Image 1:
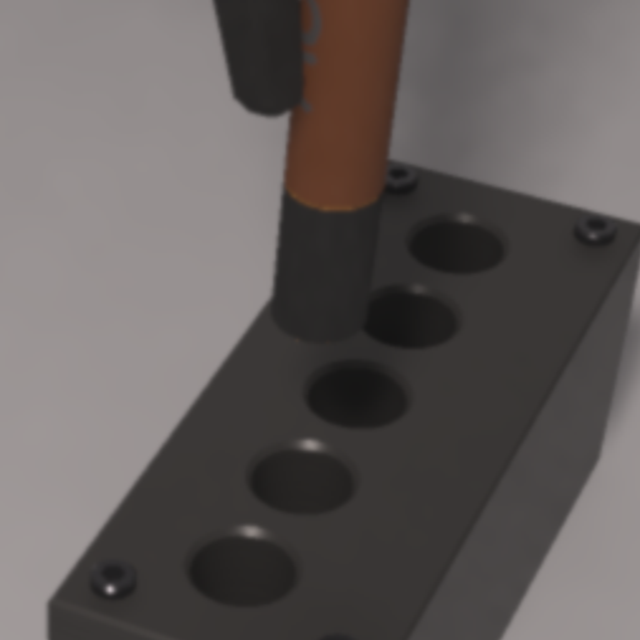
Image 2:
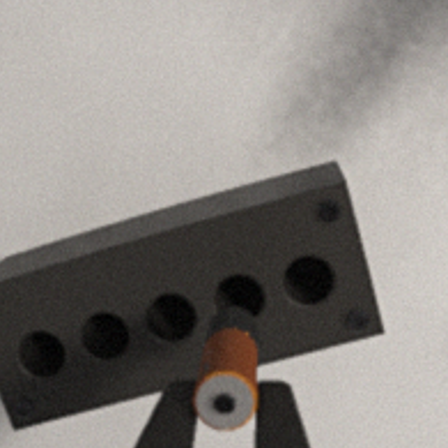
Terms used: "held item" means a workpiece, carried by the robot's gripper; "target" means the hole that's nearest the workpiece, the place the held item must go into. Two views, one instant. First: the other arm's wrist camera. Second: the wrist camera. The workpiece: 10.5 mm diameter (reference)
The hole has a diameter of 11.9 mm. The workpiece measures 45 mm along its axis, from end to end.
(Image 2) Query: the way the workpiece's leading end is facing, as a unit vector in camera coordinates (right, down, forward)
[-0.02, -0.34, 0.94]

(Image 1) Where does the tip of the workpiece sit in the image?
(318, 315)

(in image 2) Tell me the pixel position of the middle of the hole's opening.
(238, 300)

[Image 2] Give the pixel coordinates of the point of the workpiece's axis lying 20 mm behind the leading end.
(230, 358)

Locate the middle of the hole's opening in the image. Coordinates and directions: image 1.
(302, 476)

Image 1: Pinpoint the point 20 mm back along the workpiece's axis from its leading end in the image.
(336, 162)

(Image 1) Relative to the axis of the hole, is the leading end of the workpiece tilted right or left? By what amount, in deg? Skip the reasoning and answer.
1° left

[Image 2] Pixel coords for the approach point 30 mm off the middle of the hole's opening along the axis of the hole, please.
(231, 340)

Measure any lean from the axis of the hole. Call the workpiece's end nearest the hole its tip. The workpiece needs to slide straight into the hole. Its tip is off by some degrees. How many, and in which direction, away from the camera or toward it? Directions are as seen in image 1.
2 degrees, away from the camera.

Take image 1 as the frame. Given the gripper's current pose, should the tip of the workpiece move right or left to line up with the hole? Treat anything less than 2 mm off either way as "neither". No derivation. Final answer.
neither

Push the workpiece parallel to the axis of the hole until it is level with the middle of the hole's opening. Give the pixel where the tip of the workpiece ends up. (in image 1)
(303, 477)

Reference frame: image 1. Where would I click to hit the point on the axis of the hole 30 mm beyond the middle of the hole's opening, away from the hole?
(321, 264)

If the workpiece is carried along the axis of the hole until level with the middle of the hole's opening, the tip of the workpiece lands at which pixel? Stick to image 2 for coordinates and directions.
(238, 299)

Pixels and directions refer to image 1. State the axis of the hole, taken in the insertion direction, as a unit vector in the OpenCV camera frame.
[0.04, 0.68, 0.73]

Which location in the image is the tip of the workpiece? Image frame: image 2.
(233, 330)

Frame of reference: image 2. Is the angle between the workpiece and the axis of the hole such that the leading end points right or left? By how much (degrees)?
1° left
